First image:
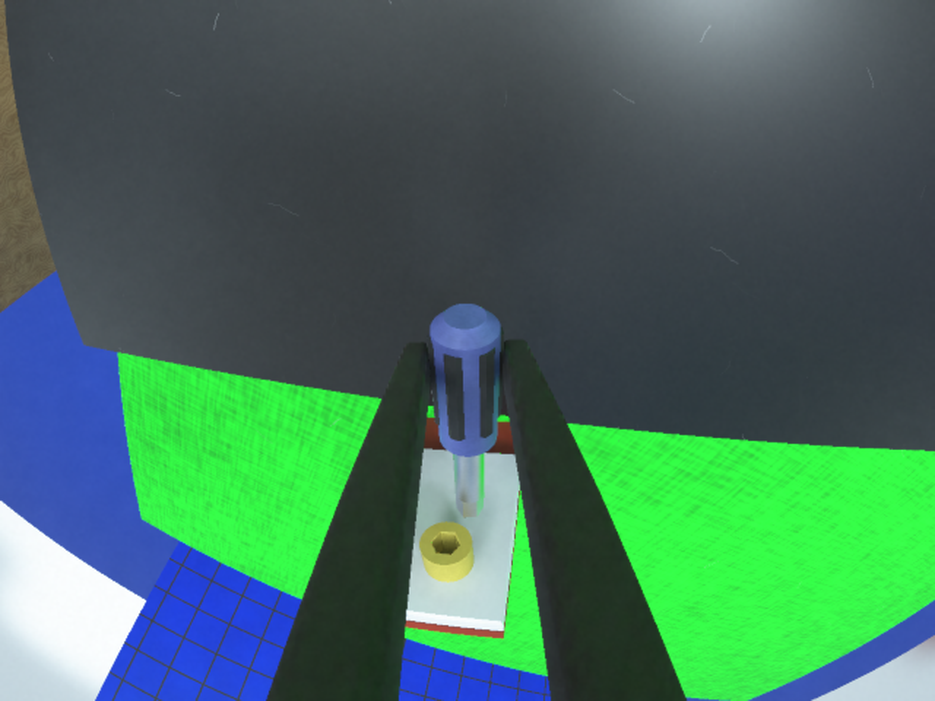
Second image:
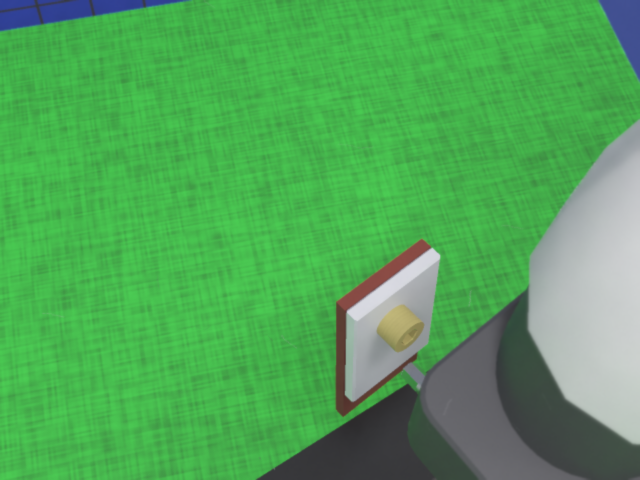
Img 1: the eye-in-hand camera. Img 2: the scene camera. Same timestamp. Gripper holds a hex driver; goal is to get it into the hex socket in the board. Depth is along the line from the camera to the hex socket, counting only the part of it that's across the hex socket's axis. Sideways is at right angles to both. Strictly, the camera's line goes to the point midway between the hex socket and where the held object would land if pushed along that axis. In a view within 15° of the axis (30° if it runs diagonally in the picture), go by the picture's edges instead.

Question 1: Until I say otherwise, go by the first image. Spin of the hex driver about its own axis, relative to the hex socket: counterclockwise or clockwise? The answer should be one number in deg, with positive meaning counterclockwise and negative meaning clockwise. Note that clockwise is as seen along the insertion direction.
9
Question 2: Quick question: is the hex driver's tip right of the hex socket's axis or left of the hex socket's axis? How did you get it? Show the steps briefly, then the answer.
Tip at (470, 508), hex socket at (445, 542)
Gap along the axis ≈ 6.9 mm
Pushed straight in, it lands at (471, 520)
Its miss has a component of 28.2 px right
Scale that way ≈ 3.11 px/mm
Offset = 28.2 / 3.11 = 9.1 mm
Answer: right
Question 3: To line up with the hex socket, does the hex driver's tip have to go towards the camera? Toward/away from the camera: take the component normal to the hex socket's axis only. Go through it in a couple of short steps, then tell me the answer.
The first image: tip at (470, 508), hex socket at (445, 542)
The second image: tip at (407, 368), hex socket at (409, 337)
Let g be the gap along the axis, d the offset away from the first image's camera, and s the offset to the right in the first image
s ≈ 9.1 mm
In the first image it looks 9.8 mm out along the axis: 0.55 g + 0.83 d - 0.04 s = 9.8
In the second image it looks 8.6 mm out along the axis: 0.94 g + 0.33 d - 0.05 s = 8.6
Solving: g = 7.0 mm, d = 7.6 mm
Answer: yes
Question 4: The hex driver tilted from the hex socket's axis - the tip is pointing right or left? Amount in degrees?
left, 2°
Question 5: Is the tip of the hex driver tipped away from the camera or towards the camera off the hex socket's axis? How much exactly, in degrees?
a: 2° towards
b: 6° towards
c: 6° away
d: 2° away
c
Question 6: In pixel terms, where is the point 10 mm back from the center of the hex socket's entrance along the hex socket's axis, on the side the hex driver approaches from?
(442, 525)
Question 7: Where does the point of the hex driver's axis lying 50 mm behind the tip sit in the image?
(467, 400)
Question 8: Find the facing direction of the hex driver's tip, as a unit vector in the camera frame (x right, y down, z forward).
[0.03, 0.77, 0.63]
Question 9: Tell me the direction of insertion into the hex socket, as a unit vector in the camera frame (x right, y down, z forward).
[0.07, 0.83, 0.55]
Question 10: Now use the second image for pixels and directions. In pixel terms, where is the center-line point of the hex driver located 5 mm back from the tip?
(415, 376)
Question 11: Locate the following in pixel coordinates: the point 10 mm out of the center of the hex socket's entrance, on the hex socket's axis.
(426, 353)
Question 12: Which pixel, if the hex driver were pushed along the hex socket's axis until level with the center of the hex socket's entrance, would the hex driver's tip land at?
(396, 357)
